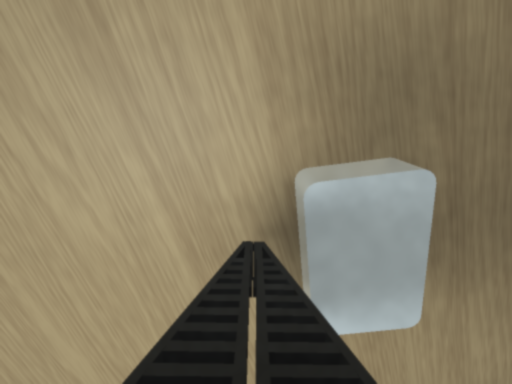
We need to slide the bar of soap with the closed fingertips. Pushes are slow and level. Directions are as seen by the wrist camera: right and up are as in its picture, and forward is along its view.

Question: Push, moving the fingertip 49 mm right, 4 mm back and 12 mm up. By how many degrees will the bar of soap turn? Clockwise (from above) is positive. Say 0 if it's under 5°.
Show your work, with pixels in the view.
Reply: The push goes from (253, 245) to (345, 224).
In the view, it goes mostly right.
The center of mass is at (357, 248).
The push's line passes above the center of mass.
Pushing right, above the center of mass, turns it clockwise.
Answer: 25
